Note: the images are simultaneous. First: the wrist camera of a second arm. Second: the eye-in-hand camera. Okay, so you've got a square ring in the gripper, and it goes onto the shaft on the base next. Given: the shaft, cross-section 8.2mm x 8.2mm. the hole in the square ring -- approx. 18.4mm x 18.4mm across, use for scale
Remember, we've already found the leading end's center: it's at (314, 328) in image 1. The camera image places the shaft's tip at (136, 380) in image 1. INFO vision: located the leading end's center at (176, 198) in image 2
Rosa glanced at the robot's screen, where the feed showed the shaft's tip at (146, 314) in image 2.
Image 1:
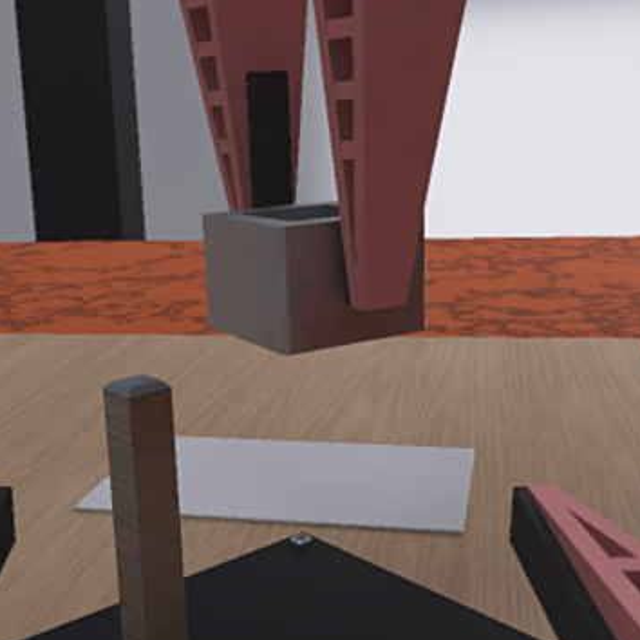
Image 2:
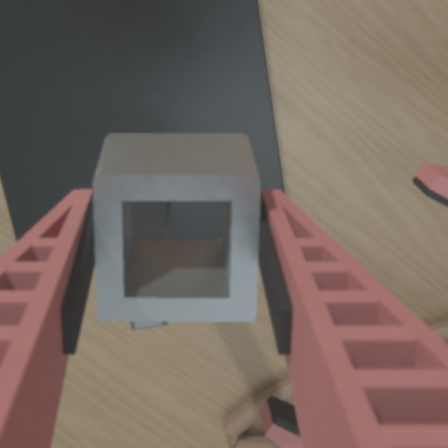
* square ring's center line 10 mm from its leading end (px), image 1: (312, 271)
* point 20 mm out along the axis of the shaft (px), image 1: (127, 260)
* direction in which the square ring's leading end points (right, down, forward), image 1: [0.05, 0.98, 0.20]
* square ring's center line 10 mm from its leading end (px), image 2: (176, 222)
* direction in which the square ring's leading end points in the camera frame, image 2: [0.00, -0.26, 0.97]
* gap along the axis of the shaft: 5.5 mm
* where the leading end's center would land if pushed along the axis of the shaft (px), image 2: (177, 186)
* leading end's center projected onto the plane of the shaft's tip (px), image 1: (315, 359)
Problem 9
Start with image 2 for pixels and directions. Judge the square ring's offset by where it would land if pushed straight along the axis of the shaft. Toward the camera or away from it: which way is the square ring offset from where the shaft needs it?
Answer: Toward
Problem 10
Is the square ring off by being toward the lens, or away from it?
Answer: Toward the lens, 30.6 mm.
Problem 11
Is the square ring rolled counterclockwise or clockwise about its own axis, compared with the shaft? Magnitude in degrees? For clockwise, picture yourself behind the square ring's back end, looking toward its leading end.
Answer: 10° clockwise
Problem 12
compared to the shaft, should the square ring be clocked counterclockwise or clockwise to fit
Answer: counterclockwise
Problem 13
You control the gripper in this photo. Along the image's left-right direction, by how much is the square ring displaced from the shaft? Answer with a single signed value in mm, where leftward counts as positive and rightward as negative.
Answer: -5.3 mm
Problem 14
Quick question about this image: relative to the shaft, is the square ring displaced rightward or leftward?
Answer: It's displaced rightward.
